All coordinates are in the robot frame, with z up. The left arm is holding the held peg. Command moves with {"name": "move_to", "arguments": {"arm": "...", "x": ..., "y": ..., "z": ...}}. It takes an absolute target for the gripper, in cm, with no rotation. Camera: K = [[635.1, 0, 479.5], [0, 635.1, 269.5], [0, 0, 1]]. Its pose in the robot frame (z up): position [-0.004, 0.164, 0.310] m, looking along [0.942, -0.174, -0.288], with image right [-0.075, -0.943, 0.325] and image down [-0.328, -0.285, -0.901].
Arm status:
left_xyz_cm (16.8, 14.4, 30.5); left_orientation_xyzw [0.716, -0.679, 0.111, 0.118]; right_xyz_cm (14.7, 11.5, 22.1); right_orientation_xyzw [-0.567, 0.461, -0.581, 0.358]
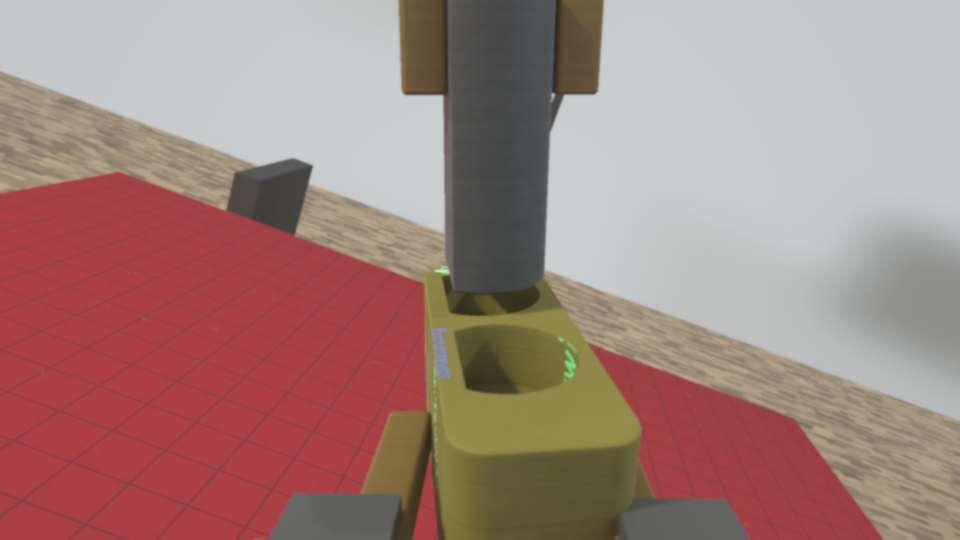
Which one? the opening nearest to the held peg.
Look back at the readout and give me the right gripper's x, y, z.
(14.7, 11.5, 22.1)
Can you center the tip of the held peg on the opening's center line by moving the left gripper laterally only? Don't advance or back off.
{"name": "move_to", "arguments": {"arm": "left", "x": 16.9, "y": 14.5, "z": 30.5}}
